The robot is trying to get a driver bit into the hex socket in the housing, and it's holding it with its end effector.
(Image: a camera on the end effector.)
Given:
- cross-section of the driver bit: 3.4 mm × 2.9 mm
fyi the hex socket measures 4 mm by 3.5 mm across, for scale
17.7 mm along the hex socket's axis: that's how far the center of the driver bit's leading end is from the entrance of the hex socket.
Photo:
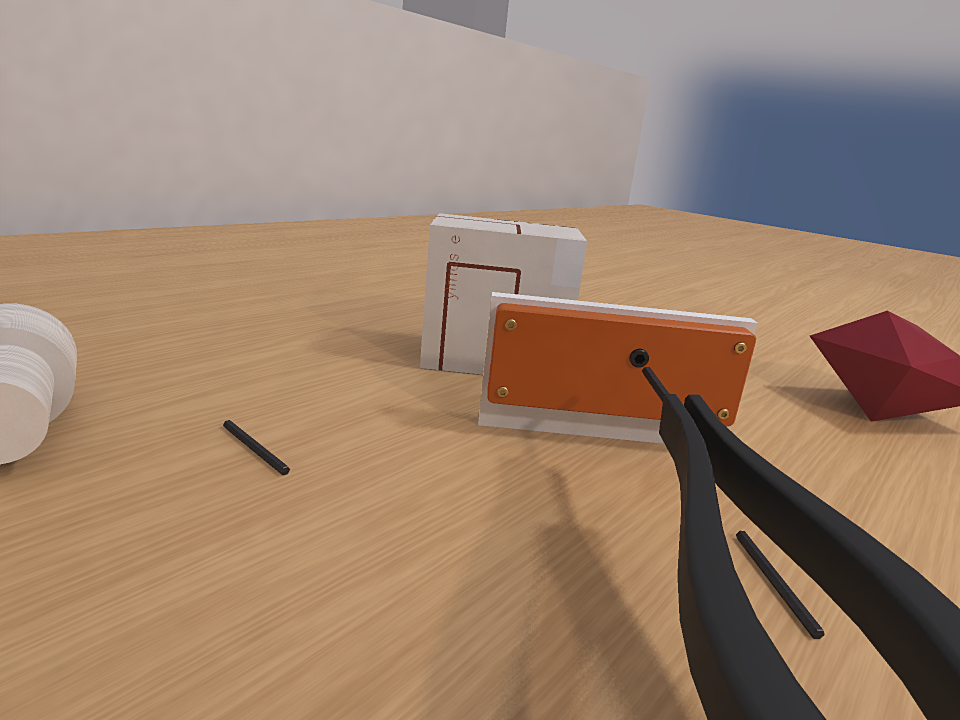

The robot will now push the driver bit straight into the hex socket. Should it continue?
No. Swing the driver bit's rear end 2° left, pivoting on its leading end. Twist it 5° clockwise, as seen from its rear end. Shift the driver bit 1.8 mm right and 2.3 mm down in the image. Then guide it straight in.
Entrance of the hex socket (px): (639, 359)
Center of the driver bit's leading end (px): (646, 370)
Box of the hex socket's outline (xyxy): [634, 354, 645, 363]
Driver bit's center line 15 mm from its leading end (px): (659, 388)
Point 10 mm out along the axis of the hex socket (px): (646, 369)
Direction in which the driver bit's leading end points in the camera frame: [-0.01, -0.35, 0.94]
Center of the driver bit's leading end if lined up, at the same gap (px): (651, 377)
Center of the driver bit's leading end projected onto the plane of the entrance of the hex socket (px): (635, 352)
